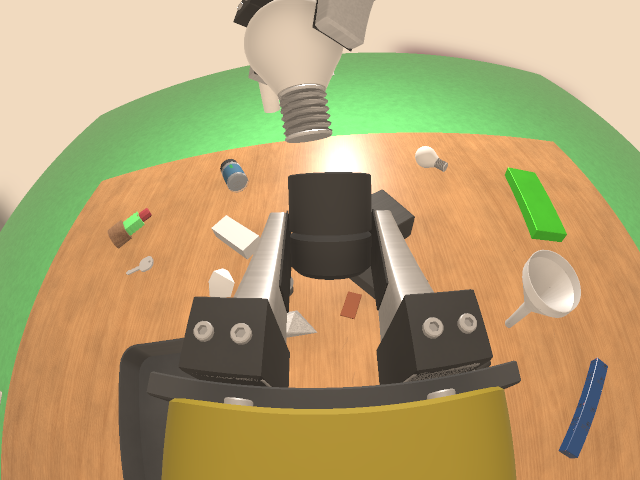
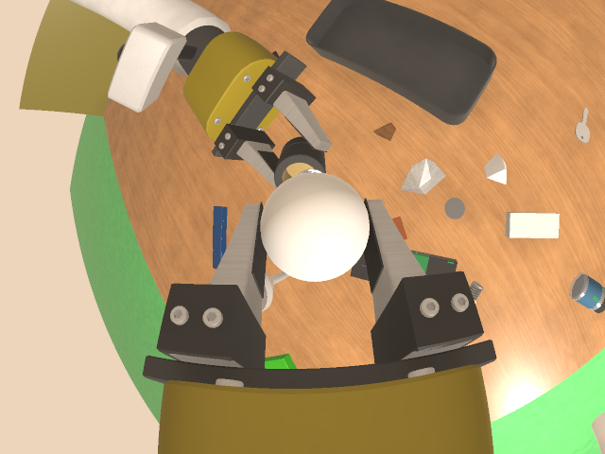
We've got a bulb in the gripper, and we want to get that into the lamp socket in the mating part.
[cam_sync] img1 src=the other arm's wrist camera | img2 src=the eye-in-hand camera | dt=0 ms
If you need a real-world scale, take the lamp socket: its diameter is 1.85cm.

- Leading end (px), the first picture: (309, 138)
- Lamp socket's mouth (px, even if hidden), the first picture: (329, 174)
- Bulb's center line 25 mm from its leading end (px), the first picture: (298, 72)
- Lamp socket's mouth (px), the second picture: (300, 178)
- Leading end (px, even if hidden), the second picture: (311, 185)
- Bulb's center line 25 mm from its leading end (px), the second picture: (313, 209)
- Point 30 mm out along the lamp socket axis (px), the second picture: (295, 211)
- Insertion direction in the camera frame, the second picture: [0.05, -0.61, 0.79]
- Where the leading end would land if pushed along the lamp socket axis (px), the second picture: (311, 173)
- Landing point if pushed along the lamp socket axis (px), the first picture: (310, 175)
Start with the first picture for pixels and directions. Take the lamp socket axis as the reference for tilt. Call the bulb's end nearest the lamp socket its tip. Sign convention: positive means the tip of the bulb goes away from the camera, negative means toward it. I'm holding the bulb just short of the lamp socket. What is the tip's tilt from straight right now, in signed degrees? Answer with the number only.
2
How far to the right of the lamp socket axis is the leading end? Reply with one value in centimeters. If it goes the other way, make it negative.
-0.65
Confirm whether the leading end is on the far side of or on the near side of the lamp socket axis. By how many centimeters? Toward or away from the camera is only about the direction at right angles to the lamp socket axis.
Far side, 0.24 cm
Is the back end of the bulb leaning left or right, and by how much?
Left, 7°
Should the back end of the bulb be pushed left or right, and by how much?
Right, 7°
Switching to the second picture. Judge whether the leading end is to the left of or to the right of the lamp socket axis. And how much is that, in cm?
Right, 0.57 cm
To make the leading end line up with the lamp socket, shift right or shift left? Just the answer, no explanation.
Left
